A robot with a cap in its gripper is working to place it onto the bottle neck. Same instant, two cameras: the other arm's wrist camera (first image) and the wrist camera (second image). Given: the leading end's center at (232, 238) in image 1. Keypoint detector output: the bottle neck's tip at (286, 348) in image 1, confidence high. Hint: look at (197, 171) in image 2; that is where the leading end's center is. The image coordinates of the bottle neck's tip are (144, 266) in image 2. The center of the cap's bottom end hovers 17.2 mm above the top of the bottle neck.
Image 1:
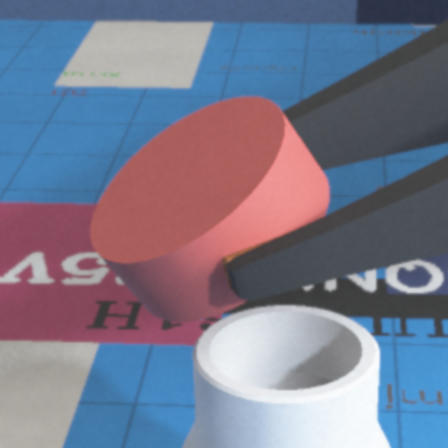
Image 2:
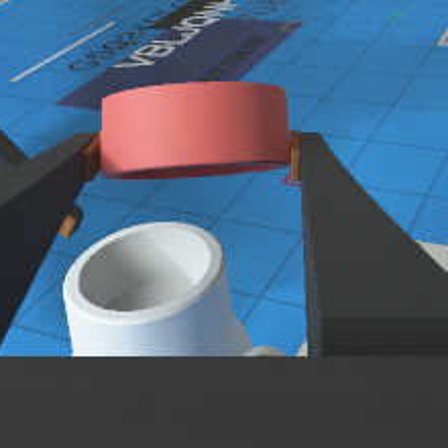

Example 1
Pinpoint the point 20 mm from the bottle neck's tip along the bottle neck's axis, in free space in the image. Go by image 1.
(286, 247)

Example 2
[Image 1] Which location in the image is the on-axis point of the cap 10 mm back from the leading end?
(201, 198)

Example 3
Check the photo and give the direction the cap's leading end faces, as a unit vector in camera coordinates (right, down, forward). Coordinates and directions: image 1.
[0.51, 0.63, 0.59]

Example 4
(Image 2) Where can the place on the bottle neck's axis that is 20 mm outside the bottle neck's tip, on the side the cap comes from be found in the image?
(132, 178)

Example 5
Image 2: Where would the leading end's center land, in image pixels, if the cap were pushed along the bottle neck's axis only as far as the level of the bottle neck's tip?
(206, 245)

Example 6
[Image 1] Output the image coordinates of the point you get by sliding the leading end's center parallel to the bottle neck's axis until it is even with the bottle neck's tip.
(234, 322)

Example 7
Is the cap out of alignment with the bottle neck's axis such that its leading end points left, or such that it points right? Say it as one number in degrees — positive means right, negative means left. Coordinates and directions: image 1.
30

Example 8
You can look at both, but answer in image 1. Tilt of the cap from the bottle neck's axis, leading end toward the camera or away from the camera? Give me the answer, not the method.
away

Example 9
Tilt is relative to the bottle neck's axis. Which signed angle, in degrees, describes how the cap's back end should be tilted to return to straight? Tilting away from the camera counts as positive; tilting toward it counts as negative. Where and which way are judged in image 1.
+12°

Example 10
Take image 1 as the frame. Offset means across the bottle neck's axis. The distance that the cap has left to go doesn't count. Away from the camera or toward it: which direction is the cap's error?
Away from the camera.

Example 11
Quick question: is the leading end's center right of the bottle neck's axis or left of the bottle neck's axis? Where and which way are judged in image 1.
left

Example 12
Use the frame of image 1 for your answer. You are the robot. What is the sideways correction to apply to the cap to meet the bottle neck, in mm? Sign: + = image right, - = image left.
+9.3 mm

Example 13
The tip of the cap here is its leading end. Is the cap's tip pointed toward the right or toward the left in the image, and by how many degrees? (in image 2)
Toward the left, 7°

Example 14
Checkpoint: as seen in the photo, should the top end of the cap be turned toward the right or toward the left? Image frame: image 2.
left
